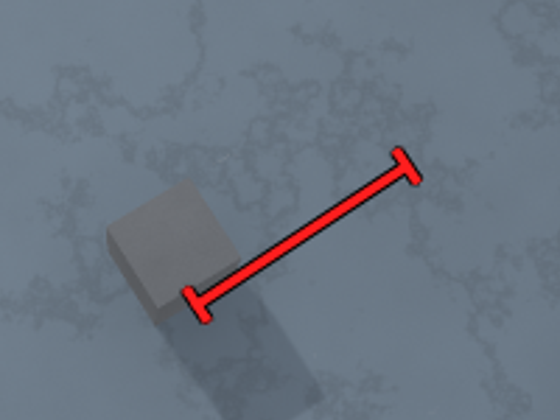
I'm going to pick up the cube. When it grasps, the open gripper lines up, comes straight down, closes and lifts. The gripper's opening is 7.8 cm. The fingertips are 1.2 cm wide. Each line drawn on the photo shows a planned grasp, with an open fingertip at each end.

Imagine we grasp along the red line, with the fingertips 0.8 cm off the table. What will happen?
A finger hits the cube on the way in.
